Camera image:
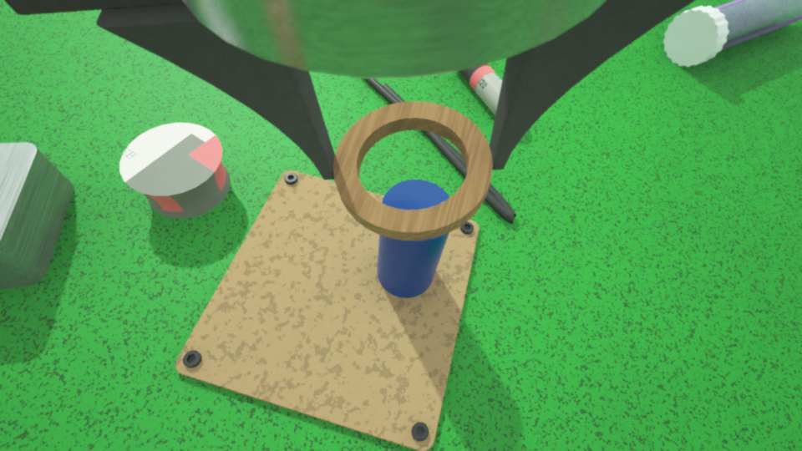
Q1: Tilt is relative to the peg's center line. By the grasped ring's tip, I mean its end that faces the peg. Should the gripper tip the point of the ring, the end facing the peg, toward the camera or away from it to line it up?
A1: Toward the camera
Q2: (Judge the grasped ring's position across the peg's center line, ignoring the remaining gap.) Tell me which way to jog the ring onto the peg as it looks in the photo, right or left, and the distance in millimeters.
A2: Right, 3.5 millimeters
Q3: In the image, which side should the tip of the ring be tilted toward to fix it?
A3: Left
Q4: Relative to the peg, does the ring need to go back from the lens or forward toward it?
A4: Back from the lens, 2.9 mm.
